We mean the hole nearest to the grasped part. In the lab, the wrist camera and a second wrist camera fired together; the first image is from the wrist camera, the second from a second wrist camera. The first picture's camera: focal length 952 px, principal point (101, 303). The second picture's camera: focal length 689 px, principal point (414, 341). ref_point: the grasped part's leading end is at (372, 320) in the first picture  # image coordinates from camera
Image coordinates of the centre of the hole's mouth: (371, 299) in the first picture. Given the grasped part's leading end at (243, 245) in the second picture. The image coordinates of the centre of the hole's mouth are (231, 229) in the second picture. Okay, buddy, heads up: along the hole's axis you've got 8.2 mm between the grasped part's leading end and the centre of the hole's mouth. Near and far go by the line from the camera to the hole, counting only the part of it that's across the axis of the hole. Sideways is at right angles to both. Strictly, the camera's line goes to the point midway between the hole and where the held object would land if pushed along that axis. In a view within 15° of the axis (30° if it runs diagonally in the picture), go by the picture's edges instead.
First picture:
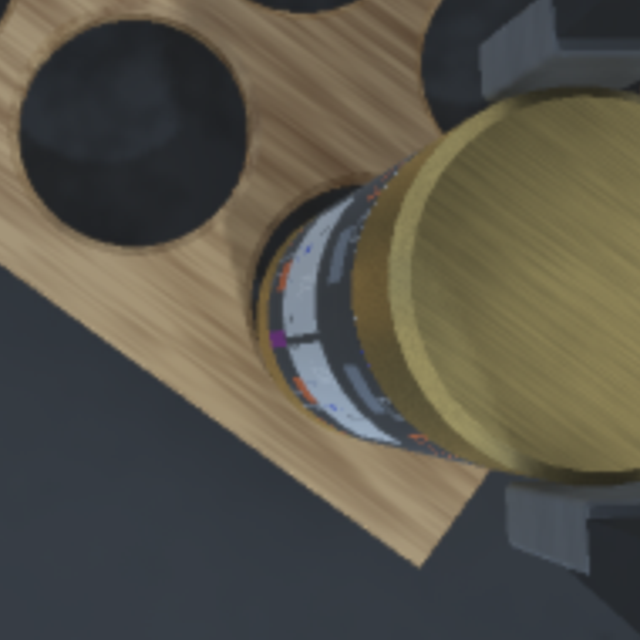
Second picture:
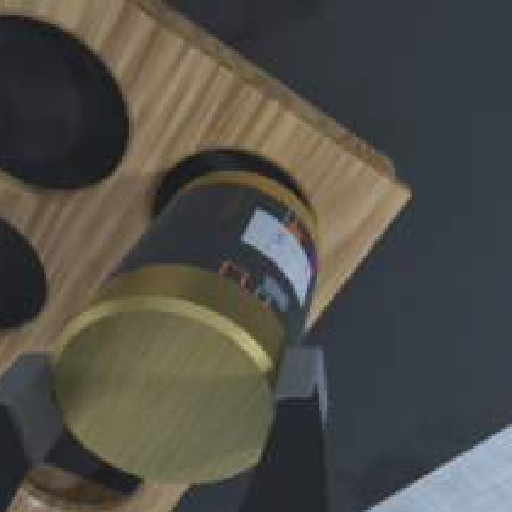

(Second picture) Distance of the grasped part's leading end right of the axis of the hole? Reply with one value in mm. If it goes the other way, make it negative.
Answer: 5
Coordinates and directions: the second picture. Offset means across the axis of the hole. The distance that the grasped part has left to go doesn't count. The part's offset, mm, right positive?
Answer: 5 mm
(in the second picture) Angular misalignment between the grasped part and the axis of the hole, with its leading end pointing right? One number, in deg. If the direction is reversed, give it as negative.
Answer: 4
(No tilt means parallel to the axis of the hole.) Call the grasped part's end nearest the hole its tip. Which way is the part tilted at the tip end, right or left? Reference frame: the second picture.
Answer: Right
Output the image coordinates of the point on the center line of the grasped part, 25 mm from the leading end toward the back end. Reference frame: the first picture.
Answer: (416, 313)
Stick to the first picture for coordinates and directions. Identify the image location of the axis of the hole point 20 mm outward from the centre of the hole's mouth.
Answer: (399, 298)
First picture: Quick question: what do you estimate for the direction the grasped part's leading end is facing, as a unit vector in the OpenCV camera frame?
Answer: [-0.04, 0.08, 1.00]
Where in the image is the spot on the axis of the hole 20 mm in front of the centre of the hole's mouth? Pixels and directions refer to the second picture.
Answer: (222, 256)
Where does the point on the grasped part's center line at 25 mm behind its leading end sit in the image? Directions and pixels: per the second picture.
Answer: (226, 279)
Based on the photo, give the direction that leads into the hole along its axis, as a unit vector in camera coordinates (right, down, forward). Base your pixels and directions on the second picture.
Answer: [-0.08, -0.55, 0.83]
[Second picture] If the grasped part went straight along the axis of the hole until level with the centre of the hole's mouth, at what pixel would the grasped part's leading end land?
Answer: (246, 234)
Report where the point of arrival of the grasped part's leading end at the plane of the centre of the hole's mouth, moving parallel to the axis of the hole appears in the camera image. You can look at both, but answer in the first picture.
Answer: (362, 320)
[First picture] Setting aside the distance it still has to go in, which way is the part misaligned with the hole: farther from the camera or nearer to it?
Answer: Nearer
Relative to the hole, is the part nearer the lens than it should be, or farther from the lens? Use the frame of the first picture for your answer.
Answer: Nearer
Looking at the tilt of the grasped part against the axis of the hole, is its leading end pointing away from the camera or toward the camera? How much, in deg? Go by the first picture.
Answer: 2° toward
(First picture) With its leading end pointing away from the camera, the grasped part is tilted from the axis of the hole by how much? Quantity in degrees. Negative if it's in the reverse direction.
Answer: -2
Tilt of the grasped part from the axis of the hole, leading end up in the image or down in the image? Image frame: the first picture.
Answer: Down
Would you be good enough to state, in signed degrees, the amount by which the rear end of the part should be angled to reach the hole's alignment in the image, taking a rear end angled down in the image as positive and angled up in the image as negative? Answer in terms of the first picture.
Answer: +4°
